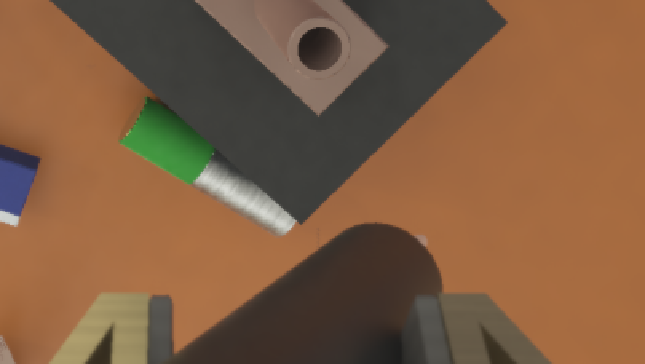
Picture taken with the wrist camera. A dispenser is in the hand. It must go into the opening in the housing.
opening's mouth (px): (319, 49)
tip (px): (420, 240)
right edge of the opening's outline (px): (341, 48)
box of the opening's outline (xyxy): [297, 27, 341, 70]
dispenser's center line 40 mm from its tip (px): (332, 333)
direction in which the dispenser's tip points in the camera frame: [0.44, -0.03, 0.90]
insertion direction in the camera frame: [-0.06, -0.23, 0.97]
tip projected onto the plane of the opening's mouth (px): (319, 101)
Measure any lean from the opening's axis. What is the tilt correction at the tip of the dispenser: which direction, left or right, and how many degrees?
Left, 29°
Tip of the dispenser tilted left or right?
Right
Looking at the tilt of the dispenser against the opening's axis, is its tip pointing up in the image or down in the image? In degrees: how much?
down, 10°
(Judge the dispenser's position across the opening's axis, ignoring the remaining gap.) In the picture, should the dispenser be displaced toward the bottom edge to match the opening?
No
